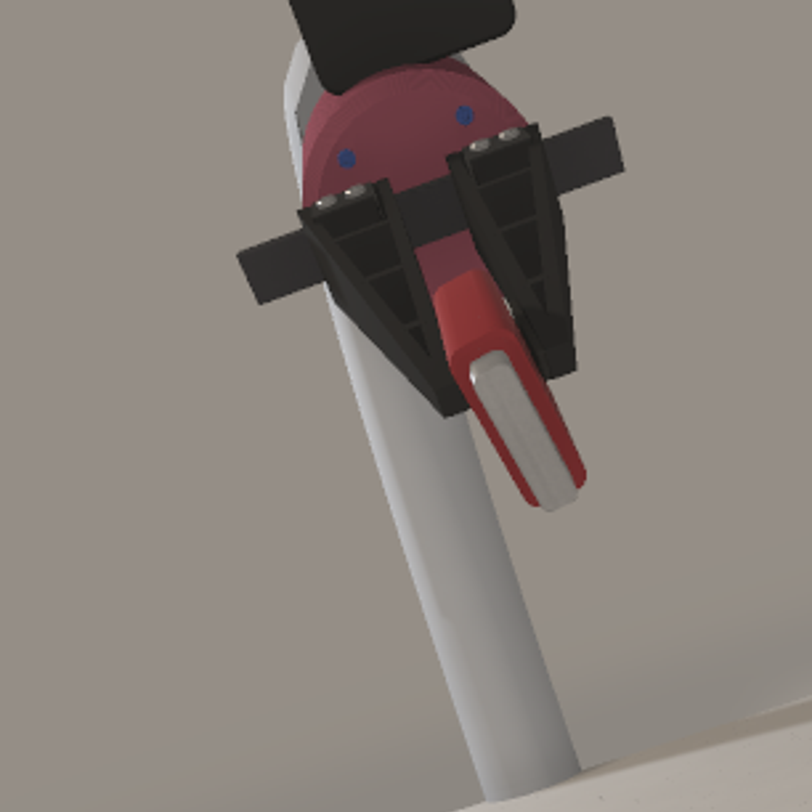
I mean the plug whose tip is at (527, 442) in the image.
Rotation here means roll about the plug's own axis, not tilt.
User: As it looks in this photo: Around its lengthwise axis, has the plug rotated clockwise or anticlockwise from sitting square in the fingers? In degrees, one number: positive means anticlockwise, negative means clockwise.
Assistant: 9
